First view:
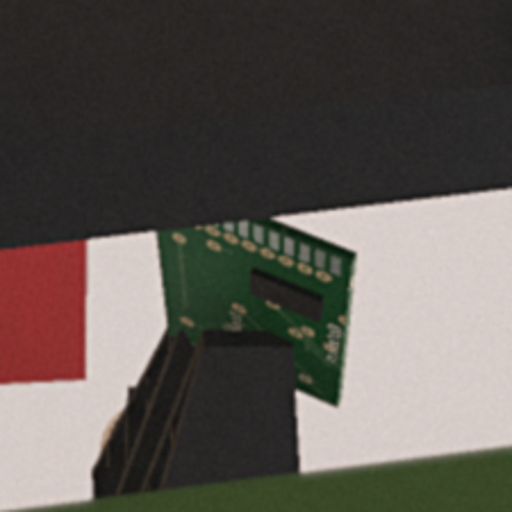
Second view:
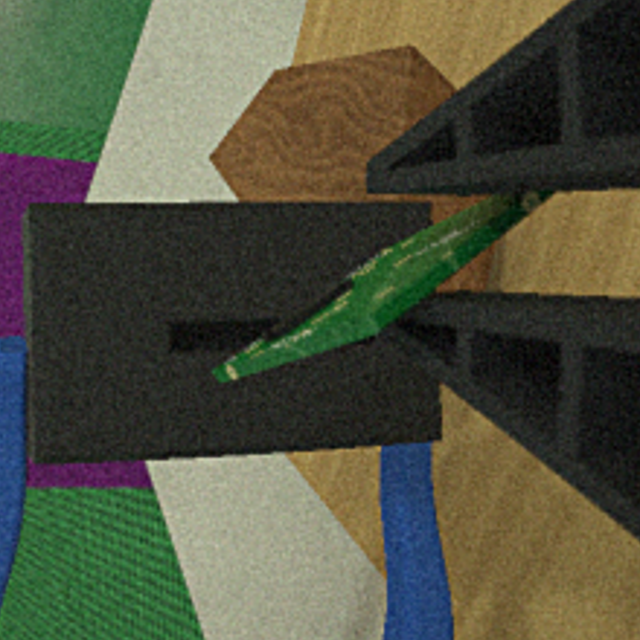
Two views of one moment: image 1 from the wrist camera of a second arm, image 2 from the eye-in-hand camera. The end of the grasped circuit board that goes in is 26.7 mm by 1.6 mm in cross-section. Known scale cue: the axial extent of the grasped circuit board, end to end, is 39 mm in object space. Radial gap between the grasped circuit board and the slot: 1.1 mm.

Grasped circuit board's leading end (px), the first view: (251, 215)
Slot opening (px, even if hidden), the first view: (214, 115)
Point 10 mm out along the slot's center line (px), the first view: (223, 177)
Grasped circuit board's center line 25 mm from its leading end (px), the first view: (252, 319)
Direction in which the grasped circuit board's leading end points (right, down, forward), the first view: [0.02, -0.67, -0.74]
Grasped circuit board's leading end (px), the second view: (306, 313)
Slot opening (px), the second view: (276, 333)
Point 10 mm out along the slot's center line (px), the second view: (301, 330)
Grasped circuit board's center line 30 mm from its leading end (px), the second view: (436, 258)
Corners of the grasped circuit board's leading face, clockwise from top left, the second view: (211, 371), (385, 249), (392, 260), (219, 383)
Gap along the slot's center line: 19.2 mm
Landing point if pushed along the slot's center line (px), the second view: (258, 321)
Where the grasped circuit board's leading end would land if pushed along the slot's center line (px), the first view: (236, 101)
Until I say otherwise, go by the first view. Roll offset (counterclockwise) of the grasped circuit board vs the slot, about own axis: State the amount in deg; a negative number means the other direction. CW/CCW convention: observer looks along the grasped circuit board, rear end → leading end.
31
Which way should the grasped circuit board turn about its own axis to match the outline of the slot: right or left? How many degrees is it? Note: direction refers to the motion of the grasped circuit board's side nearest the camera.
Right, 31°
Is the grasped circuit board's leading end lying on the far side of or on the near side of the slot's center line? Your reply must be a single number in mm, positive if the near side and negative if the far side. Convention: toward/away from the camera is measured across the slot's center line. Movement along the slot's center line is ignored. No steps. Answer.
-1.6
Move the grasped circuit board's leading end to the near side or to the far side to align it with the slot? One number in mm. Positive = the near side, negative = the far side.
1.6
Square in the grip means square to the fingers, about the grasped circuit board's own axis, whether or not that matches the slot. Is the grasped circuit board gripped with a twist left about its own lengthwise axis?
Yes
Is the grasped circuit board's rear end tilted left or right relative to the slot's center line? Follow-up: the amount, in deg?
Left, 4°
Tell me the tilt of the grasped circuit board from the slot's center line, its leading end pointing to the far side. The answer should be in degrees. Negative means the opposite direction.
-6
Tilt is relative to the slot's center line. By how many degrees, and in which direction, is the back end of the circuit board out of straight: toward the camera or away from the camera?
6°, away from the camera
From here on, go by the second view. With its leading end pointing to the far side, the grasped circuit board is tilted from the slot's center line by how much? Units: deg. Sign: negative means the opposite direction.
-4
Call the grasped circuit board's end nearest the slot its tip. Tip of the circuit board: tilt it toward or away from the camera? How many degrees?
Away, 4°
